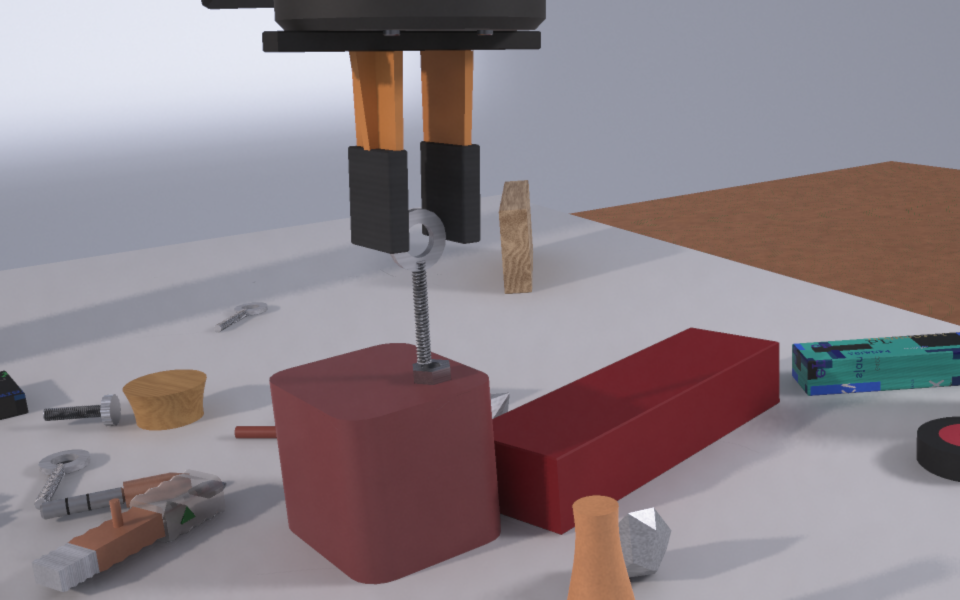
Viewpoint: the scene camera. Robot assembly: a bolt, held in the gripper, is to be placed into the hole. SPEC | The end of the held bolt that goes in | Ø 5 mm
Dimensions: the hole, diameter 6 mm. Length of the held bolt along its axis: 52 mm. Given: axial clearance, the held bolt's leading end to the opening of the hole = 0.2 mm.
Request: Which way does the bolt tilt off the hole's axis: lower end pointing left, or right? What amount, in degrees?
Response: 2° left
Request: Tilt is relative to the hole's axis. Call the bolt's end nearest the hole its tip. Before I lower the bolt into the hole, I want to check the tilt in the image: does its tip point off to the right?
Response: No
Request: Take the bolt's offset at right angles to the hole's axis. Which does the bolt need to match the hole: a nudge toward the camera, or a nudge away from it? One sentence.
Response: It needs a nudge toward the camera.
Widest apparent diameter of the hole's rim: 18 px
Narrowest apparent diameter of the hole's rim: 6 px
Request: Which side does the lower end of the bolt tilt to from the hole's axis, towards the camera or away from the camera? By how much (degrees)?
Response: 0°
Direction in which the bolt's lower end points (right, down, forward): [0.05, 0.96, 0.26]
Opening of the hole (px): [431, 365]
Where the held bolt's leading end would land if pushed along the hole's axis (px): [424, 363]
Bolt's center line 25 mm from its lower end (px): [420, 289]
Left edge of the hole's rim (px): [422, 366]
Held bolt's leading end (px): [424, 362]
